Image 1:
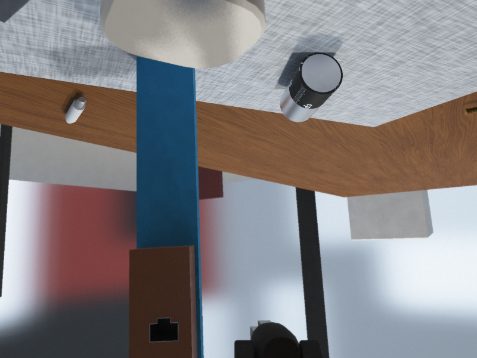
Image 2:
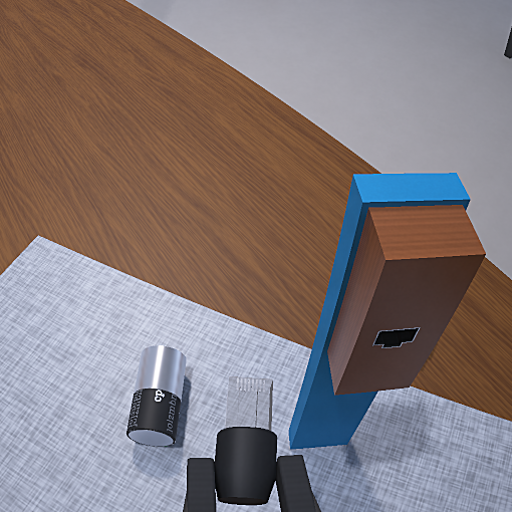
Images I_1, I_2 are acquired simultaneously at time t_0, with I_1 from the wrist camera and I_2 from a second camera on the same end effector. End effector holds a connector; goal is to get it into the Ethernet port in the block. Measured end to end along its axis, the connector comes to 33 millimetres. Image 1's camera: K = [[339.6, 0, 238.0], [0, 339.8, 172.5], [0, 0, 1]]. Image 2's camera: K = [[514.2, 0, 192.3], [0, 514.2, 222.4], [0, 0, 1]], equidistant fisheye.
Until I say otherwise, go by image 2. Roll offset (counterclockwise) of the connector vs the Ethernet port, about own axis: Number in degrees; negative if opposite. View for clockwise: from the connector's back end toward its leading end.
-3

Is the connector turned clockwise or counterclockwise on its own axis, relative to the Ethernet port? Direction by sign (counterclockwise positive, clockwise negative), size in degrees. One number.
-3

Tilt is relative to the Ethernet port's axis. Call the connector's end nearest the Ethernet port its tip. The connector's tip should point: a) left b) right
a

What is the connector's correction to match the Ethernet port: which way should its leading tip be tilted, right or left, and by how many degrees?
Left, 7 degrees

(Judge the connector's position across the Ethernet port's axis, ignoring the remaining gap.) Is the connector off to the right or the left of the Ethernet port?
It's off to the left.

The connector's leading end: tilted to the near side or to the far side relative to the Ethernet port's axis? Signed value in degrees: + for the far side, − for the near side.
-3

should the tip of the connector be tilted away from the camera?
yes

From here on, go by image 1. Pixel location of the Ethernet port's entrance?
[164, 332]

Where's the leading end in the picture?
[264, 334]

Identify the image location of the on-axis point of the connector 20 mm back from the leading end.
[273, 346]

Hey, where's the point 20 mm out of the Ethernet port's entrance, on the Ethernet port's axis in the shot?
[152, 347]

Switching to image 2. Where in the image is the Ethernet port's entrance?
[396, 336]

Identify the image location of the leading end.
[250, 382]

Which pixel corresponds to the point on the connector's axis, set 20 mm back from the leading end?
[246, 453]

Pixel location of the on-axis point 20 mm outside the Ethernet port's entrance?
[411, 397]

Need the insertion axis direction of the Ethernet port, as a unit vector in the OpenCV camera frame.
[0.00, -0.71, 0.70]

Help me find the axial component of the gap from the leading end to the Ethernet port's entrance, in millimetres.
11.3

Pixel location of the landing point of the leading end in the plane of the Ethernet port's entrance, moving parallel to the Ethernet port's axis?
[247, 346]

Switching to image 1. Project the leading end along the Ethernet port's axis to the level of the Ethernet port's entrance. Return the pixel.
[262, 326]

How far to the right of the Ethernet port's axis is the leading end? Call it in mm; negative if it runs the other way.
41.8

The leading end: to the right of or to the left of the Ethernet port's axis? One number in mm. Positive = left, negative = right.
-41.8

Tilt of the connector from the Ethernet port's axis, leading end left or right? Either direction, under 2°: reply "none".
left
